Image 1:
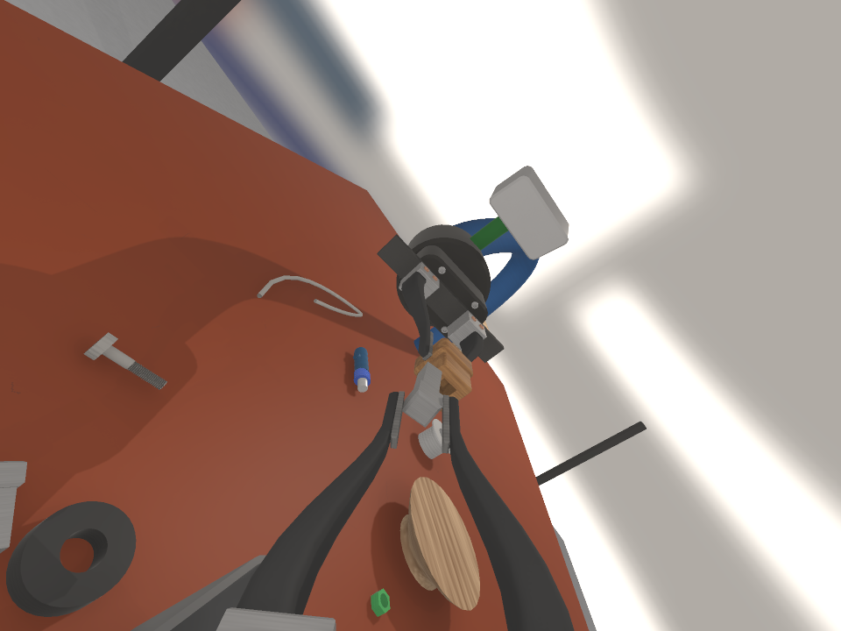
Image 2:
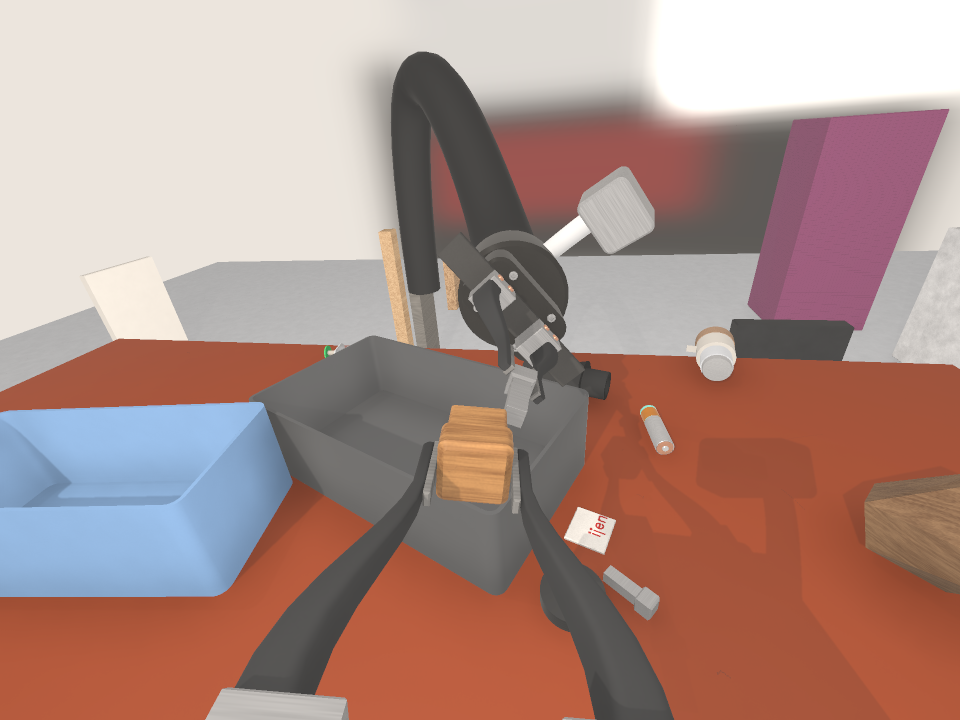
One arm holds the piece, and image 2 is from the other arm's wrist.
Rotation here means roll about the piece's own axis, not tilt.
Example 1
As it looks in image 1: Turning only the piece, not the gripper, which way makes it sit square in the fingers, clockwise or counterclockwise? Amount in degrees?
32° counterclockwise

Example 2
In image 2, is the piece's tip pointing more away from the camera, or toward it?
Toward

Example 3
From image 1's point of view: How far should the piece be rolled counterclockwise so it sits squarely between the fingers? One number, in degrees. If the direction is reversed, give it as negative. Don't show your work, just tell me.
+32

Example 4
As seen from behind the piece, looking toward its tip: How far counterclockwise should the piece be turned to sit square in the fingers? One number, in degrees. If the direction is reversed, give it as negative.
+32

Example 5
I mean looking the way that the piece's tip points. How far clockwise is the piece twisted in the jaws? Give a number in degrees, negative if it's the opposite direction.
+32
